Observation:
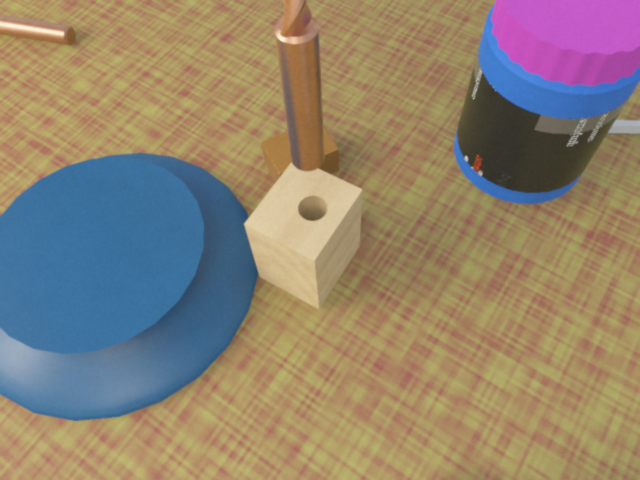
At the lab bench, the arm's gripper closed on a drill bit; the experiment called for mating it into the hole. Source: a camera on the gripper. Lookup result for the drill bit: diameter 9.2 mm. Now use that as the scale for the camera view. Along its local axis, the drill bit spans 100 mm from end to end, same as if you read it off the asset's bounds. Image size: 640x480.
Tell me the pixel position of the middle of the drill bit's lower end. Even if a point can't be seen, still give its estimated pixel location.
(308, 159)
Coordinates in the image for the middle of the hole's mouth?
(312, 208)
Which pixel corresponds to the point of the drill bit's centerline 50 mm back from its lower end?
(294, 4)
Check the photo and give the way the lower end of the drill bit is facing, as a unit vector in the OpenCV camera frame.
[0.04, 0.49, 0.87]
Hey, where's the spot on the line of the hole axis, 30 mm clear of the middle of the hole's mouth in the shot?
(307, 148)
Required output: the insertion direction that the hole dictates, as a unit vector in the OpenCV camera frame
[0.04, 0.49, 0.87]
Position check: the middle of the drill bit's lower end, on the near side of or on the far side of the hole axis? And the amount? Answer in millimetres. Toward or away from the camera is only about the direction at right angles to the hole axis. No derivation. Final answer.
Near side, 1 mm
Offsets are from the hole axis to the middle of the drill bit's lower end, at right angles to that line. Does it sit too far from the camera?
No.
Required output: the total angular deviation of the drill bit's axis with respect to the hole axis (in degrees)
0°
